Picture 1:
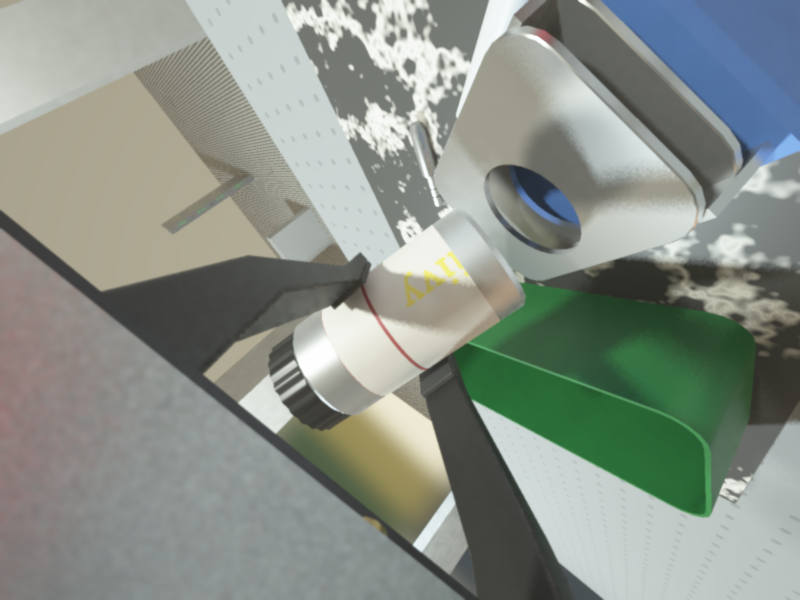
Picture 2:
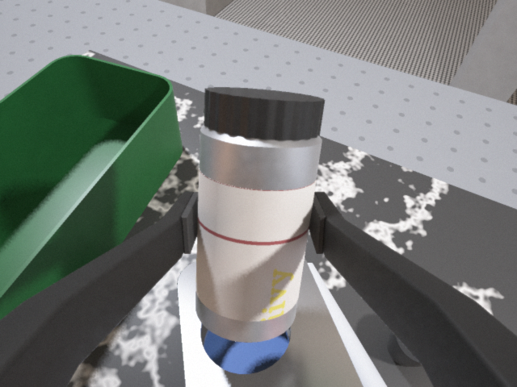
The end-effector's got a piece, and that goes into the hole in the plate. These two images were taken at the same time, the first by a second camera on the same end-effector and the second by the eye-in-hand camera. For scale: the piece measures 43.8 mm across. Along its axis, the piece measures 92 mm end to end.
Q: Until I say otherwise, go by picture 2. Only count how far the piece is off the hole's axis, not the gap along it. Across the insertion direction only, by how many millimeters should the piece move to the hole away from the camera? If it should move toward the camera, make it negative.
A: +5.1 mm
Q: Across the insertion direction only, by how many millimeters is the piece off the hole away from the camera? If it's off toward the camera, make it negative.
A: -5.1 mm
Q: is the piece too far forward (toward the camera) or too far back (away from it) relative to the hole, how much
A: too far forward, 5.1 mm
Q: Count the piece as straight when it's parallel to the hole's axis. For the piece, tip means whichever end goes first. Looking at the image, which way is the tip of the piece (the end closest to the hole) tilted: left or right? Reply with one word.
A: left
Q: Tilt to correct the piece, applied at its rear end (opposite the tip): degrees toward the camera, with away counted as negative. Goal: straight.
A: 19°
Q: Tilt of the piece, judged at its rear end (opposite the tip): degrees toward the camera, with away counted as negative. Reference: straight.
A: -19°
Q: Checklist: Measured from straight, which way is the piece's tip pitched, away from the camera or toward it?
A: The tip is pitched 19° toward the camera.
